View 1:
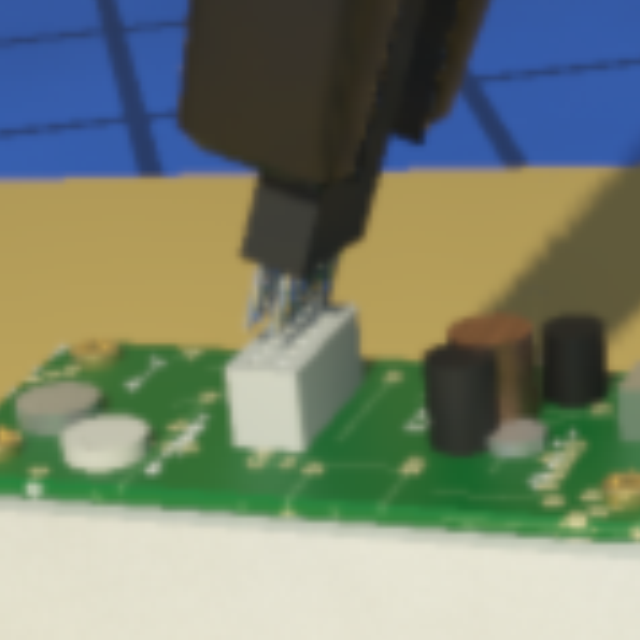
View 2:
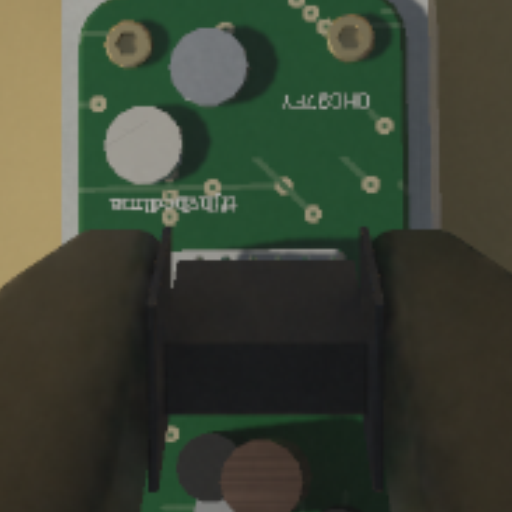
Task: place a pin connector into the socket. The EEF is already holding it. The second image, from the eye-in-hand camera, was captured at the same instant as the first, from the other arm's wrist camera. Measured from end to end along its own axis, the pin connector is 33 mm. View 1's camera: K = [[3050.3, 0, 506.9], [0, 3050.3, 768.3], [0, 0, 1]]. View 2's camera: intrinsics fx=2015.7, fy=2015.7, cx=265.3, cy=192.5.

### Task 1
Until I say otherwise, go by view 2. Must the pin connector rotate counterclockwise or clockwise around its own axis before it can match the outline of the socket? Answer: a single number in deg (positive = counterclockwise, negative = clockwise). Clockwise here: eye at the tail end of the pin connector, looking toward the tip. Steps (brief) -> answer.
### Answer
Across its tip, its midline runs from (199, 273) to (332, 273)
Matched to the socket, that would run from (199, 275) to (332, 271)
So it's rolled about 2° clockwise
Answer: 2

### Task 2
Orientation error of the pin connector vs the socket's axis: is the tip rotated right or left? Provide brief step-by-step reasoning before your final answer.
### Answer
Tip at (265, 273)
30 mm back along its center line: (265, 367)
If it were straight, that would be at (221, 258)
The difference has a component of 41.8 px right
At about 12.25 px/mm, that's 41.8 / 12.25 = 3.4 mm
Its tail end leans asin(3.4 / 30) = 7° that way, so its tip points left
Answer: Left

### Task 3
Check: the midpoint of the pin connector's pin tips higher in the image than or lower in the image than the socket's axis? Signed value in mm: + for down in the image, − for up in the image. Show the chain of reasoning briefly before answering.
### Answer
Tip at (265, 273), socket at (252, 285)
Gap along the axis ≈ 1.4 mm
Pushed straight in, it lands at (267, 274)
Its miss has a component of 11.0 px up in the image
Scale that way ≈ 10.39 px/mm
Offset = 11.0 / 10.39 = 1.1 mm
Answer: -1.1

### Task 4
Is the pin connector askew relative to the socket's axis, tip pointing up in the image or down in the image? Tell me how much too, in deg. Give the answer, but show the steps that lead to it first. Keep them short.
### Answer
Tip at (265, 273)
30 mm back along its center line: (265, 367)
If it were straight, that would be at (221, 258)
The difference has a component of 109.1 px down in the image
At about 12.38 px/mm, that's 109.1 / 12.38 = 8.8 mm
Its tail end leans asin(8.8 / 30) = 17° that way, so its tip points up in the image
Answer: 17 deg up
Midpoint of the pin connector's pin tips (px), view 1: (286, 315)
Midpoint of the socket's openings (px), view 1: (292, 336)
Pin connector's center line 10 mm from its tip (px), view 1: (311, 213)
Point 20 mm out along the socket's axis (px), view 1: (271, 124)
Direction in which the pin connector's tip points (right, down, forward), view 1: [-0.26, 0.85, 0.46]
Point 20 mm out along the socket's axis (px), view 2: (223, 276)
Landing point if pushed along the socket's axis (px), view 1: (288, 330)
